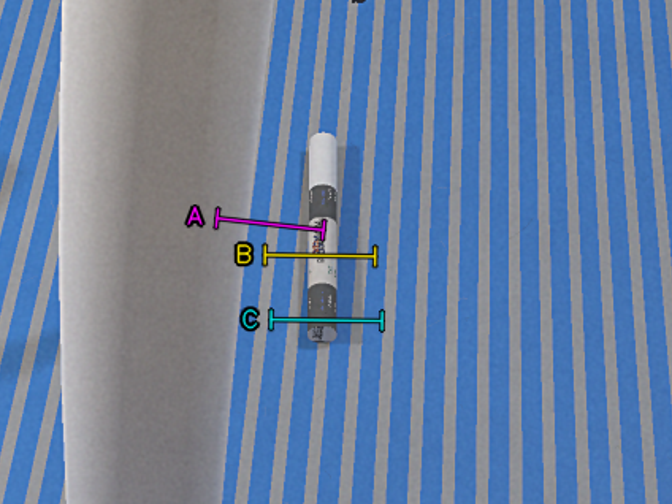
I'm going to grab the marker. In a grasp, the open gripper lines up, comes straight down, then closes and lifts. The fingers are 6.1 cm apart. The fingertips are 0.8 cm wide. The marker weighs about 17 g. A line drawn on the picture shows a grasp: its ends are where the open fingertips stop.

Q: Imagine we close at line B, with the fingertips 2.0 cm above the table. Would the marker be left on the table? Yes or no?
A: Yes
